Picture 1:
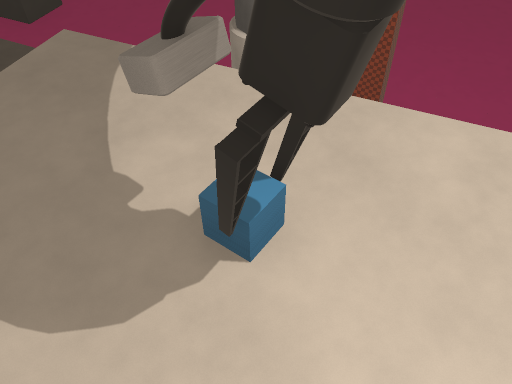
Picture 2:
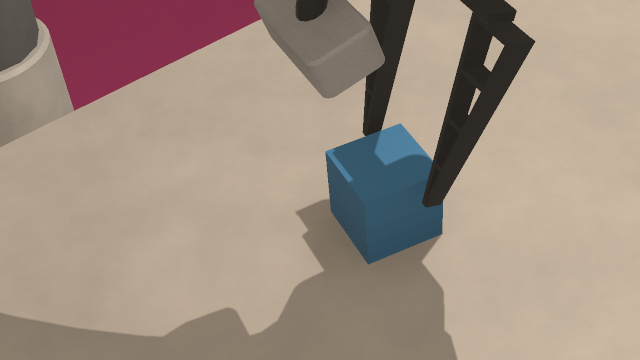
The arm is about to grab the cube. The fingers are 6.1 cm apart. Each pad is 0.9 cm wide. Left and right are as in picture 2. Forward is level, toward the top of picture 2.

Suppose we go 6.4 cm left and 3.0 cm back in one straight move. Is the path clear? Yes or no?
Yes
